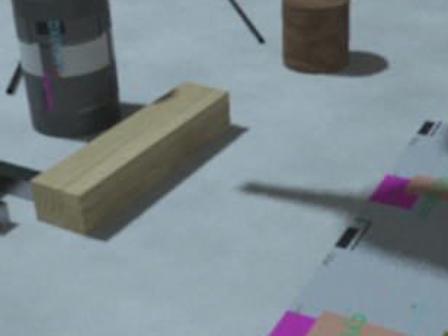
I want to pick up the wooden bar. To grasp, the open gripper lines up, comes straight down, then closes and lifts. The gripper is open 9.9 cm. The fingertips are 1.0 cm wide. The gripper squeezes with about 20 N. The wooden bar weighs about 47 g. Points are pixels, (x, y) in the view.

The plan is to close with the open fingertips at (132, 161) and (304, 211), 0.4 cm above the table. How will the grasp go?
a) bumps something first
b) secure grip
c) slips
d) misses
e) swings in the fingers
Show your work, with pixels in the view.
Way in: a finger hits the wooden bar at (123, 135).
Answer: a
